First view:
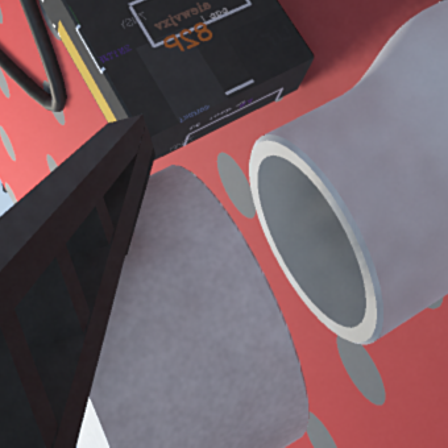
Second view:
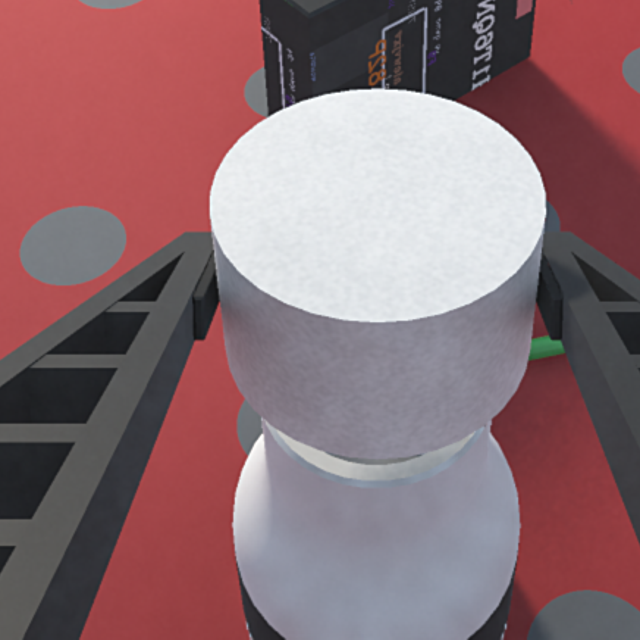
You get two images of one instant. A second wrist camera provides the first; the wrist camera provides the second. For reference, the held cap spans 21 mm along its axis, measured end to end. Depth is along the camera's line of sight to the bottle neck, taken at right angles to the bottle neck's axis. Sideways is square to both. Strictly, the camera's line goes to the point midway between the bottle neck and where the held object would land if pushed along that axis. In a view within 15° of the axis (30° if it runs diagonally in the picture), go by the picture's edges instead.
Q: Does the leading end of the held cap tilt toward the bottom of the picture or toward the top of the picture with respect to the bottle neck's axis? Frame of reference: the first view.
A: down
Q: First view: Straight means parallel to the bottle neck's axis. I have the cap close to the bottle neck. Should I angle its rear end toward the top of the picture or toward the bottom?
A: Bottom
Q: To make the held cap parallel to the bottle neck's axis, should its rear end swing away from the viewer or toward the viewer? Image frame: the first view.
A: toward
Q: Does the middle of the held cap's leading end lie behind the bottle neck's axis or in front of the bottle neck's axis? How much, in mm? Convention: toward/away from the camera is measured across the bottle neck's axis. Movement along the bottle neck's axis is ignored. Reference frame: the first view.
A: 2 mm in front
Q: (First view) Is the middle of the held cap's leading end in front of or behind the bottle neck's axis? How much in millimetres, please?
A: 2 mm in front
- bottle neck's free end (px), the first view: [308, 241]
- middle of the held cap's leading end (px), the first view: [231, 297]
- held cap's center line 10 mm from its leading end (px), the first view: [155, 339]
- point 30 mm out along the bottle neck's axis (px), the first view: [93, 365]
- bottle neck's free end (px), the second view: [376, 378]
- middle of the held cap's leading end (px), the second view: [377, 330]
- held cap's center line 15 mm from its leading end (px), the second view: [377, 235]
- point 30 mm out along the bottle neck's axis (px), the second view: [376, 207]
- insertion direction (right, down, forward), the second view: [0.00, 0.76, 0.65]
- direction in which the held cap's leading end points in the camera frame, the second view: [0.00, 0.79, 0.61]
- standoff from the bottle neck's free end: 13 mm
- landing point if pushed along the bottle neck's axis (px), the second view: [377, 397]
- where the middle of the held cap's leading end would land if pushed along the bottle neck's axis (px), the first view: [319, 246]
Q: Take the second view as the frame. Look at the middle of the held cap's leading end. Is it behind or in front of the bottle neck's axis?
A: in front
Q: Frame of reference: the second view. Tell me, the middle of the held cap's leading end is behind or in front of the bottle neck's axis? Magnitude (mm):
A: 3 mm in front
